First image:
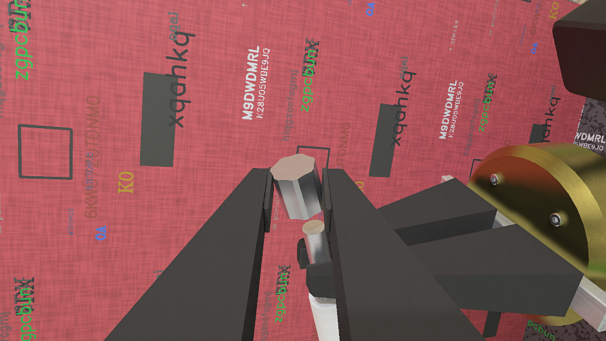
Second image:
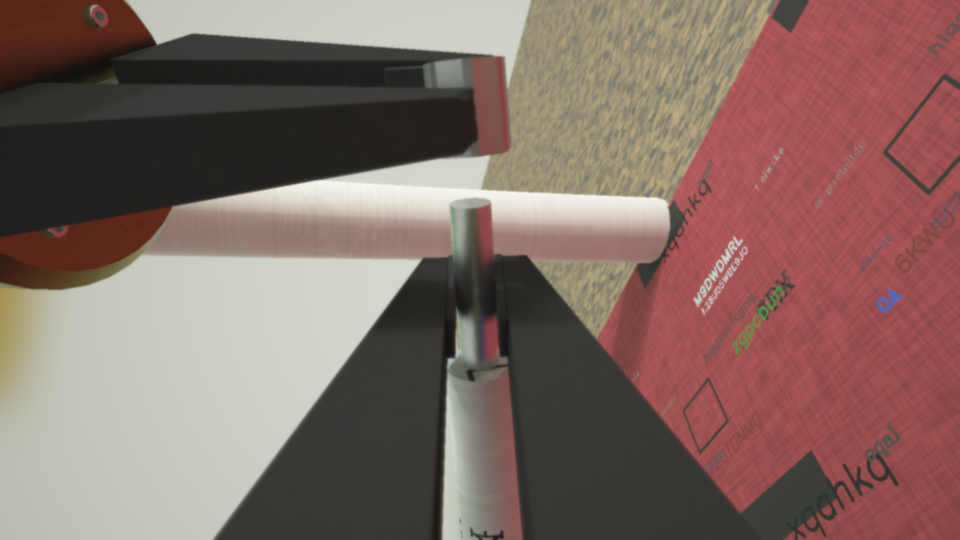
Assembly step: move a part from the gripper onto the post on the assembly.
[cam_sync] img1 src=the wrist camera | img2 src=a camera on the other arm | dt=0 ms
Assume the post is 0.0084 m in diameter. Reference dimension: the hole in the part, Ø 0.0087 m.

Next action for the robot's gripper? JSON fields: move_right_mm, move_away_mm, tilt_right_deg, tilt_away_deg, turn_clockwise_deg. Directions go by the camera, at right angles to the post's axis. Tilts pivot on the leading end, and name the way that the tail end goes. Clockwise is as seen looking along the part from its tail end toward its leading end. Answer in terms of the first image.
{"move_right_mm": 1.7, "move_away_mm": -0.9, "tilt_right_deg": 3, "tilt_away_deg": 2, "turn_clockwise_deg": 0}
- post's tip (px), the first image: (313, 227)
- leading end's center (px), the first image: (304, 206)
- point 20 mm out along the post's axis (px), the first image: (304, 181)
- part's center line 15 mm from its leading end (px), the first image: (294, 171)
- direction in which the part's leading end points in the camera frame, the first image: [0.22, 0.81, 0.55]
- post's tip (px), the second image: (470, 202)
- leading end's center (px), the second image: (473, 153)
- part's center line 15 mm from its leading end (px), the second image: (465, 71)
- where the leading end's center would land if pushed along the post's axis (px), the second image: (475, 200)
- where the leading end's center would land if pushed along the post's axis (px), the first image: (308, 226)
